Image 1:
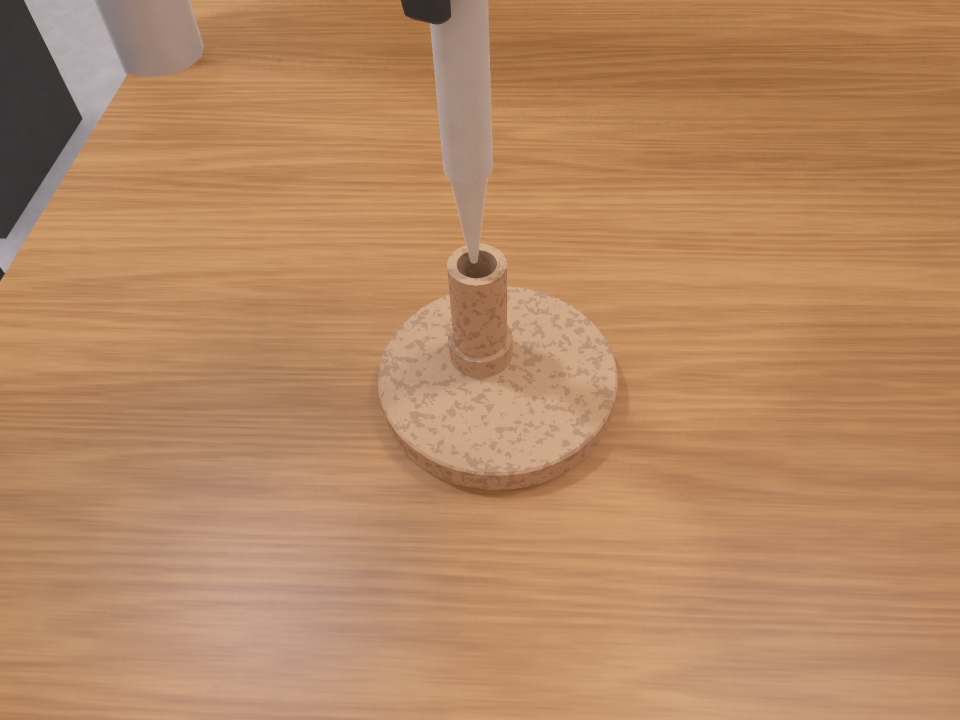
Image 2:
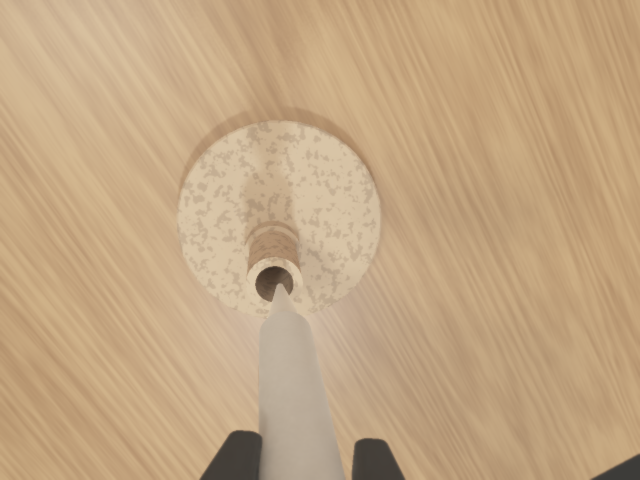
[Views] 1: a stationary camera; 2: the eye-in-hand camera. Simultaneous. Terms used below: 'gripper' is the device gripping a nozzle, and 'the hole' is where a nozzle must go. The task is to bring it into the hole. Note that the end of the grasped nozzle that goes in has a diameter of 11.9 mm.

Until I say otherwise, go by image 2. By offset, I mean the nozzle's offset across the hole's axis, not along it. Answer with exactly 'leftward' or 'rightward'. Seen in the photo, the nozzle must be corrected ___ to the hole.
leftward
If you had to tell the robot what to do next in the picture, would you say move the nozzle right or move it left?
I'd say move it left.
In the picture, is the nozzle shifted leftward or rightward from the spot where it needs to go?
It's shifted rightward.
